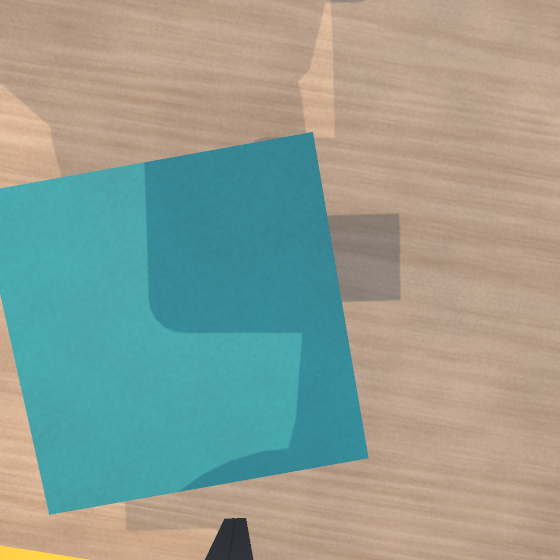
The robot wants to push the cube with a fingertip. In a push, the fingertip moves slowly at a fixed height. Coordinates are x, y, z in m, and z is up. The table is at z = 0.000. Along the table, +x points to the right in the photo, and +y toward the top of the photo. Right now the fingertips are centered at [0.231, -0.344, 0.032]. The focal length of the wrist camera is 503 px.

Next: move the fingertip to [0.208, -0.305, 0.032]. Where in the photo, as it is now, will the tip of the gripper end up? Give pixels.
[126, 353]

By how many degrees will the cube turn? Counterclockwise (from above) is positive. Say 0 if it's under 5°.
-28

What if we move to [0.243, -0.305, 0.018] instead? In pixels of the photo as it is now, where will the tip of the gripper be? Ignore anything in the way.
[291, 341]

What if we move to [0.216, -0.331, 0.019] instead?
[177, 450]
